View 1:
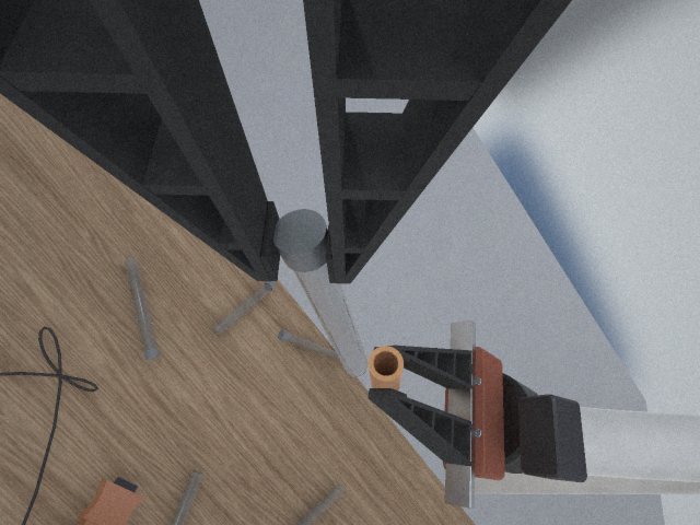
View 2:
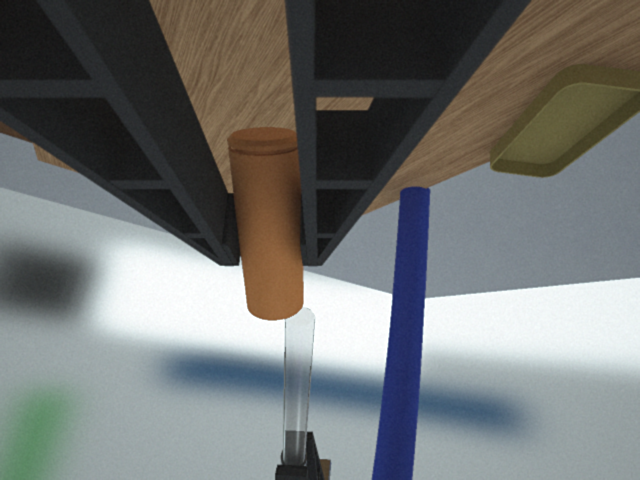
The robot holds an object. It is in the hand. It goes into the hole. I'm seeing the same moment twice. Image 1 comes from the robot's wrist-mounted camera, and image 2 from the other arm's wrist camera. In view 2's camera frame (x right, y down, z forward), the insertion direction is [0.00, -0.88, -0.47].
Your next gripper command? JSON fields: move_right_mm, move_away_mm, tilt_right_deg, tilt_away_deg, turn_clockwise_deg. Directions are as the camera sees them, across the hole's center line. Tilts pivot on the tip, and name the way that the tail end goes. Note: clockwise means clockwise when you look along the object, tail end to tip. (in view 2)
{"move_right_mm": -8.1, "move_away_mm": -12.5, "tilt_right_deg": 3, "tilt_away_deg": -5, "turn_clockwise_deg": 0}
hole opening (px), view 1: (385, 363)
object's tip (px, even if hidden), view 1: (356, 365)
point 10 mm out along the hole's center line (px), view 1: (385, 358)
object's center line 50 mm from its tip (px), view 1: (338, 323)
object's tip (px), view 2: (300, 315)
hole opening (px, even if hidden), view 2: (275, 302)
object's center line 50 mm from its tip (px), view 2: (296, 398)
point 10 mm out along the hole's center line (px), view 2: (277, 326)
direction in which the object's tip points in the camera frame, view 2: [0.06, -0.84, -0.54]
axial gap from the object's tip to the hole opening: 16.5 mm
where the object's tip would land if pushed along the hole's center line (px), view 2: (299, 278)
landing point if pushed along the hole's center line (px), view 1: (358, 373)
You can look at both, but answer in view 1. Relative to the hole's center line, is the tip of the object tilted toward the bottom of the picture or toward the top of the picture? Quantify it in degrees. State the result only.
down, 4.2 degrees
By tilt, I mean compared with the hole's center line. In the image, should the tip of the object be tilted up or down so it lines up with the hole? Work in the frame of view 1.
up
